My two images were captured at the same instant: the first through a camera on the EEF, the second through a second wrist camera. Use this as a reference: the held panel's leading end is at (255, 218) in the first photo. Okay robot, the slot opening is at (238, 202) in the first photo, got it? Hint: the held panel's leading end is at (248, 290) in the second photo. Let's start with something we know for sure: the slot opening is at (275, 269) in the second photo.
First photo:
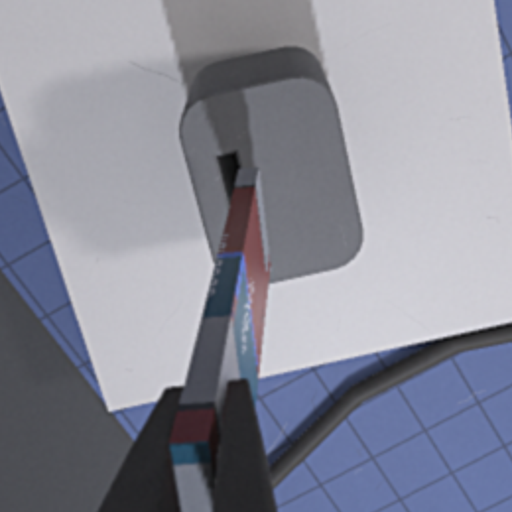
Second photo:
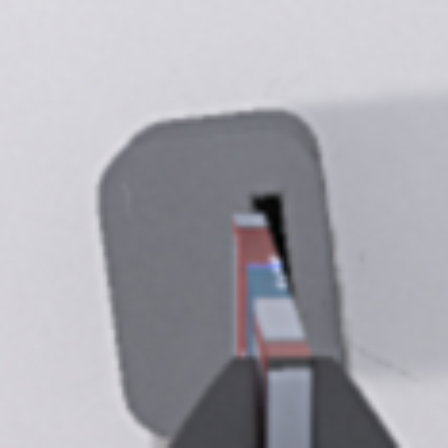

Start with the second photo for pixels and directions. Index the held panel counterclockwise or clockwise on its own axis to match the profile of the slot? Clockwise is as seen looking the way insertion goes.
counterclockwise
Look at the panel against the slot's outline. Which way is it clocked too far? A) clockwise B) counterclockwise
A
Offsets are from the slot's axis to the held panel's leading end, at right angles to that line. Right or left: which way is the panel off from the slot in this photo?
It's off to the left.
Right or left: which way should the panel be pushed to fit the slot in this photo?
It should be pushed to the right.
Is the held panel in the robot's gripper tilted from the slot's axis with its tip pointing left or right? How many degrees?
left, 4°
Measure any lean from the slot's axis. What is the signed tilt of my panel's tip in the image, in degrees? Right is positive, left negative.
-4°
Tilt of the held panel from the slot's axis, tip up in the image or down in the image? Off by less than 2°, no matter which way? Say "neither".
neither
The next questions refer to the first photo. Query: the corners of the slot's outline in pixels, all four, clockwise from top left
(216, 157), (236, 152), (259, 245), (240, 250)
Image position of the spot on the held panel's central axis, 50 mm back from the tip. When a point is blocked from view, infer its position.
(234, 344)
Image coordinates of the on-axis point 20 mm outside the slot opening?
(236, 237)
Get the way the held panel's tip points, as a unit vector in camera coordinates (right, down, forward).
[0.01, -0.30, 0.95]
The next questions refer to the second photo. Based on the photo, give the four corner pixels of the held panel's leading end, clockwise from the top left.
(234, 214), (262, 214), (262, 364), (235, 365)
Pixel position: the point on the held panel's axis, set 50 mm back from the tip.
(267, 373)
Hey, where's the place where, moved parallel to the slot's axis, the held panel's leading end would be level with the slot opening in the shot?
(250, 274)
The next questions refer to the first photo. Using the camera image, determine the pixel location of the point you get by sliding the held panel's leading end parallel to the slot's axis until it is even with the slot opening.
(255, 197)
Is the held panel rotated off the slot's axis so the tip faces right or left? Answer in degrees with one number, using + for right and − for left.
4
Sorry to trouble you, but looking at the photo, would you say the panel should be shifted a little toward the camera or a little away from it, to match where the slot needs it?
away
